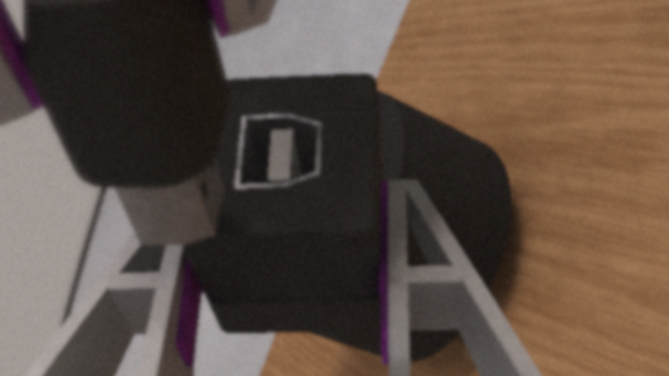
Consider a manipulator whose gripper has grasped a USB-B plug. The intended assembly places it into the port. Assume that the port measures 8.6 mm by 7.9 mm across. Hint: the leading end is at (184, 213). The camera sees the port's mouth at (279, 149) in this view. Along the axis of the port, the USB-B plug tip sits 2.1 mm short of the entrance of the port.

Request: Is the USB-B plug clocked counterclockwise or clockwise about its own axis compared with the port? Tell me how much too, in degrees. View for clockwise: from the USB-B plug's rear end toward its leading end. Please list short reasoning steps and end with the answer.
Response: Across its leading end, its midline runs from (149, 213) to (220, 213)
Matched to the port, that would run from (149, 215) to (220, 211)
So it's rolled about 4° clockwise
Answer: 4° clockwise
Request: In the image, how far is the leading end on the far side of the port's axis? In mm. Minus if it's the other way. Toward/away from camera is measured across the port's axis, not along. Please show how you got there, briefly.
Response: Leading end at (184, 213), port at (279, 149)
Gap along the axis ≈ 2.1 mm
Pushed straight in, it lands at (189, 224)
Its miss has a component of 43.6 px to the near side
Scale that way ≈ 7.96 px/mm
Offset = 43.6 / 7.96 = 5.5 mm
Answer: -5.5
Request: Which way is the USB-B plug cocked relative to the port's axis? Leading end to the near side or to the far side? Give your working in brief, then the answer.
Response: If it were straight, the USB-B plug would be seen about 35° from end-on
It's seen about 41° from end-on
Its rear end leans 41 - 35 = 6° to the far side, so its leading end points to the near side
Answer: Near side
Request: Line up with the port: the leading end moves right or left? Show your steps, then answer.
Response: Leading end at (184, 213), port at (279, 149)
Gap along the axis ≈ 2.1 mm
Pushed straight in, it lands at (189, 224)
Its miss has a component of 108.5 px left
Scale that way ≈ 9.8 px/mm
Offset = 108.5 / 9.8 = 11.1 mm
Answer: Right
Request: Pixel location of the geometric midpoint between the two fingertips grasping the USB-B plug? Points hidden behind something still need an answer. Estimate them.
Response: (125, 52)
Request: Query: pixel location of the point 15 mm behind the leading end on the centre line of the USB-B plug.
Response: (144, 106)
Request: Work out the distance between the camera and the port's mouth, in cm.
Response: 9.4 cm
